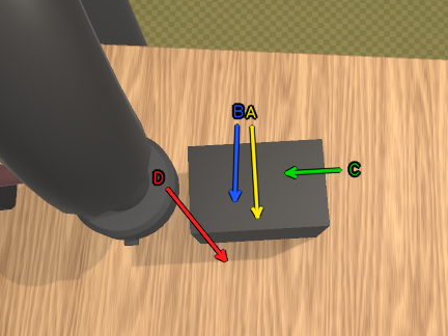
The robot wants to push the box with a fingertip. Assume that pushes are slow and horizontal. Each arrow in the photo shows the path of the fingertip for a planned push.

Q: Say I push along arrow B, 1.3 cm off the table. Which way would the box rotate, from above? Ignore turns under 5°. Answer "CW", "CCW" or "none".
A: CCW
